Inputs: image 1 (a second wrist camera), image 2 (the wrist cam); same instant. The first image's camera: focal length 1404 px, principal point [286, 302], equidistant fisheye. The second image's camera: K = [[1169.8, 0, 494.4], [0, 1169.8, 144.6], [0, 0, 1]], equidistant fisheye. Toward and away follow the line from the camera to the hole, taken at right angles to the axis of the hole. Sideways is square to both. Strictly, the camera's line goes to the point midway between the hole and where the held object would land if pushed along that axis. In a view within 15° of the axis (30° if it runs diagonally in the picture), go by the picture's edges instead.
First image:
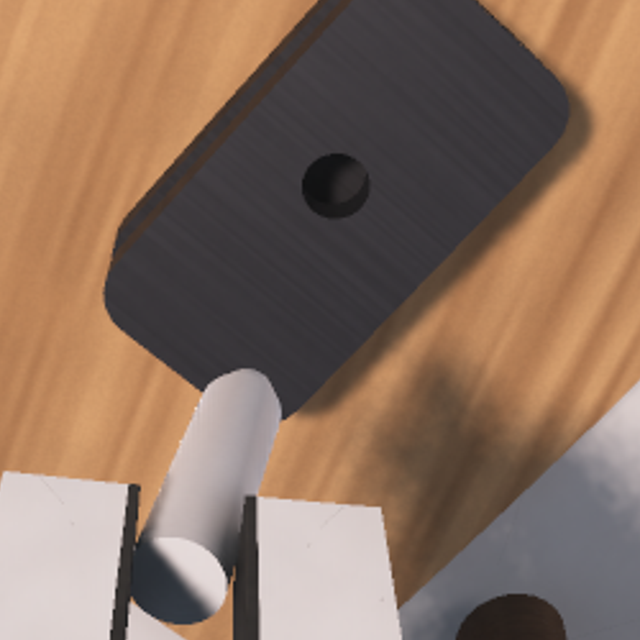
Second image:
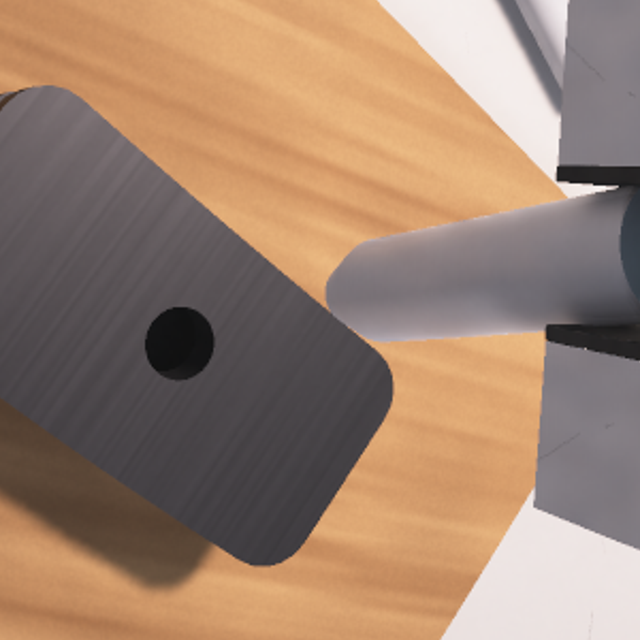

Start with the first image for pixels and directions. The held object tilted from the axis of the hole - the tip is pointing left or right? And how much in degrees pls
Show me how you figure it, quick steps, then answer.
Tip at [248, 390]
30 mm back along its center line: [201, 515]
If it were straight, that would be at [251, 522]
The difference has a component of 49.0 px left
At about 10.1 px/mm, that's 49.0 / 10.1 = 4.9 mm
Its tail end leans asin(4.9 / 30) = 9° that way, so its tip points right
Answer: right, 9 degrees
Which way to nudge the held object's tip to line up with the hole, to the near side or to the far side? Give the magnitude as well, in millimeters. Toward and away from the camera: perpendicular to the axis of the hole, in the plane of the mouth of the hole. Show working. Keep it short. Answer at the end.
The first image: tip at [248, 390], hole at [335, 186]
The second image: tip at [351, 294], hole at [180, 343]
Let g be the gap along the axis, d the offset away from the first image's camera, and s the offset to the right in the first image
s ≈ -15.1 mm
In the first image it looks 21.1 mm out along the axis: 0.31 g + 0.95 d + 0.11 s = 21.1
In the second image it looks 13.3 mm out along the axis: 0.38 g - 0.77 d + 0.52 s = 13.3
Solving: g = 62.7 mm, d = 3.5 mm
Answer: near side, 3.5 mm
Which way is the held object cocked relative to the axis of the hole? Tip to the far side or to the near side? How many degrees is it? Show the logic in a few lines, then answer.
Tip at [248, 390]
30 mm back along its center line: [201, 515]
If it were straight, that would be at [251, 522]
The difference has a component of 10.6 px to the near side
At about 8.7 px/mm, that's 10.6 / 8.7 = 1.2 mm
Its tail end leans asin(1.2 / 30) = 2° that way, so its tip points to the far side
Answer: far side, 2 degrees
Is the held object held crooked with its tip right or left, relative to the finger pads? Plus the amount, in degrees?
right, 10 degrees
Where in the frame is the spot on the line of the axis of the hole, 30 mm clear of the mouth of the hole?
[350, 251]
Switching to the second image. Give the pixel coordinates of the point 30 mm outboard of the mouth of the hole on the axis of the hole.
[266, 379]
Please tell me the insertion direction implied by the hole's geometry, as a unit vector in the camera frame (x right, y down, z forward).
[-0.59, 0.00, 0.81]
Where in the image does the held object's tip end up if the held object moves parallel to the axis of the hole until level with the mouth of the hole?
[138, 246]
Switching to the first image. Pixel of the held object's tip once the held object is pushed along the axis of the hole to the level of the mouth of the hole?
[244, 220]
